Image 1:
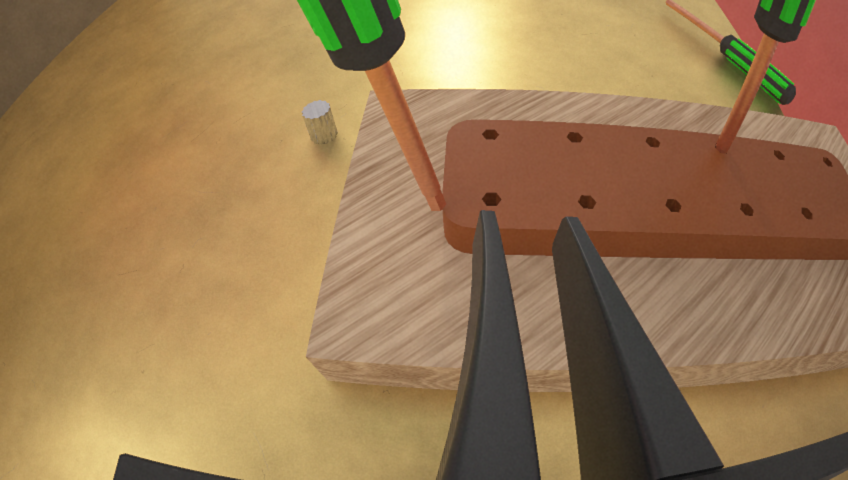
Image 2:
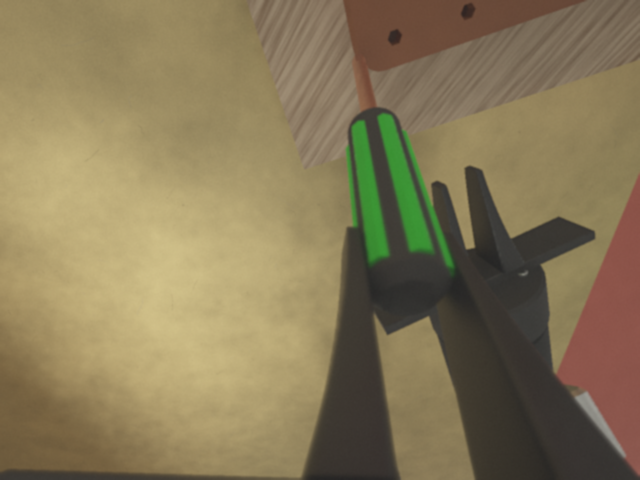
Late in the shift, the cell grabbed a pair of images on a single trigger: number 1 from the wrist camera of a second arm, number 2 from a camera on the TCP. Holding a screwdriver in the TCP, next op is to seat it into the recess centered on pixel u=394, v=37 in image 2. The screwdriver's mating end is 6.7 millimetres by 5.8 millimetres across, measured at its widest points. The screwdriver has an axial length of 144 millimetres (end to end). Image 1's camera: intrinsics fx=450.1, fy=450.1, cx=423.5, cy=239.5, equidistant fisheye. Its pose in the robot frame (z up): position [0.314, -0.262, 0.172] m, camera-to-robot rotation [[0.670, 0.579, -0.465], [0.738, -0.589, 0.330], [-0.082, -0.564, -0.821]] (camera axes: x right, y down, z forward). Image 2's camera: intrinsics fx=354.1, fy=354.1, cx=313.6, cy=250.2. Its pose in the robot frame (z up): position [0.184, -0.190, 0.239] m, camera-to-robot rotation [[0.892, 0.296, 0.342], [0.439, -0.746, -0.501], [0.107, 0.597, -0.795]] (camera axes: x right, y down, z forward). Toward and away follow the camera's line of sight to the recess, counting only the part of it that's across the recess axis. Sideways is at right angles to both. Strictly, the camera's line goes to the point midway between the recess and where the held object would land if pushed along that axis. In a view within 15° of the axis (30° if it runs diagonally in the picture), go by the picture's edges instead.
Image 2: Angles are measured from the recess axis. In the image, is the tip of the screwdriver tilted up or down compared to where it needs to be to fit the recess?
up

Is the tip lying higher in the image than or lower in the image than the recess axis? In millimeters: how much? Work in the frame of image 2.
16.2 mm lower

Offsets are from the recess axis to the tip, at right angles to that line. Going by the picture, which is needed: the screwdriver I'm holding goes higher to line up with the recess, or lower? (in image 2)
higher

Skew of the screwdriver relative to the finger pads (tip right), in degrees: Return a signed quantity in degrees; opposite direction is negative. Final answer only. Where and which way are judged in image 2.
0

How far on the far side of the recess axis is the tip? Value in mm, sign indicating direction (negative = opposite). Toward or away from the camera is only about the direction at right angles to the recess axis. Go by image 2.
-11.5

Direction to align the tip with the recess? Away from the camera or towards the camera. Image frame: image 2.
Away

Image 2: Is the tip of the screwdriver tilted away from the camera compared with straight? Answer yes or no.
yes

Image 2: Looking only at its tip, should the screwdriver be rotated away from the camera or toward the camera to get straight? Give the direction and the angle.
Toward the camera, 2°

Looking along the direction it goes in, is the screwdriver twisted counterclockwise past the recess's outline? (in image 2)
No.

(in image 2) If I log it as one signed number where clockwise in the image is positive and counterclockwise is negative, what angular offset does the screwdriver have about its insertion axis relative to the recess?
6°
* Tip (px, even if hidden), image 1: (437, 204)
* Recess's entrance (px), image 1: (491, 199)
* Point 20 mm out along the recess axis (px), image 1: (493, 160)
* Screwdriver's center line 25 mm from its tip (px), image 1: (419, 163)
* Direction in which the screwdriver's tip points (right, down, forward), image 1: [0.25, 0.46, 0.85]
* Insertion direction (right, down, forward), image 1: [0.08, 0.56, 0.82]
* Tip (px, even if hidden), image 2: (358, 60)
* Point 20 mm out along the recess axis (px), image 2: (408, 42)
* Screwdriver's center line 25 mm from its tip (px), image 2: (362, 80)
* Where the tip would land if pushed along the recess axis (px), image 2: (358, 60)
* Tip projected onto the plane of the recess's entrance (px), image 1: (437, 206)
